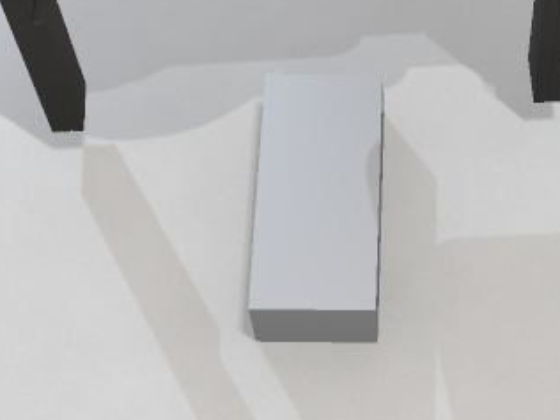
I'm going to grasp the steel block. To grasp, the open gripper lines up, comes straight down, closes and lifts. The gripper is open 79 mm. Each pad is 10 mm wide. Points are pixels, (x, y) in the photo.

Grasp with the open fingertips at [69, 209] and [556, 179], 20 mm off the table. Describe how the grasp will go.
The fingers miss it, and close on air.
